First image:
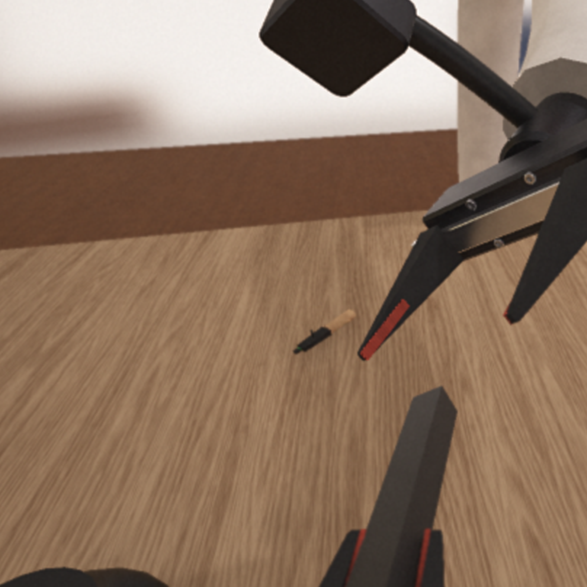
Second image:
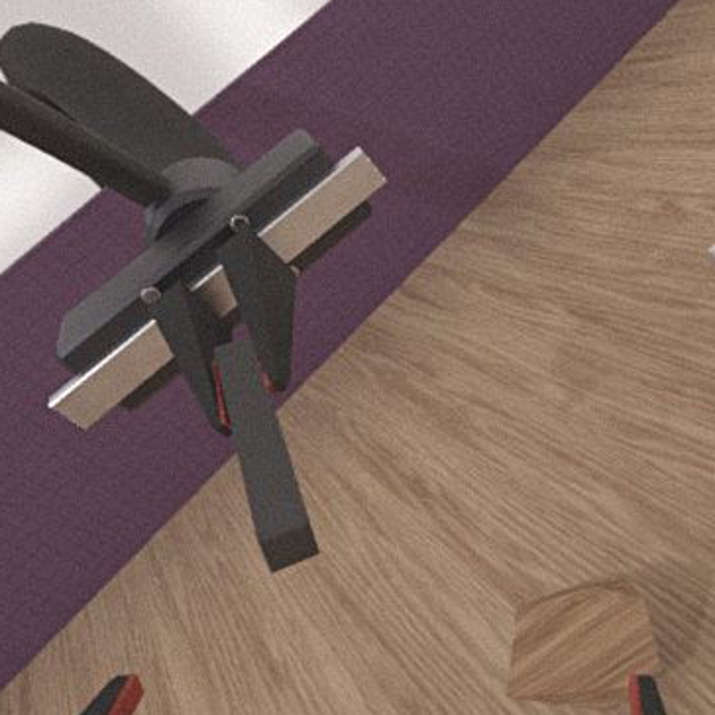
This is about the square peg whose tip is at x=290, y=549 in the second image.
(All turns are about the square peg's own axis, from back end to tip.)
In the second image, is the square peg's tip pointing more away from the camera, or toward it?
Toward
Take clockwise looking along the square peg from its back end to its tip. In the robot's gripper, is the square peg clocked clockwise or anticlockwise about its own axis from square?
Anticlockwise
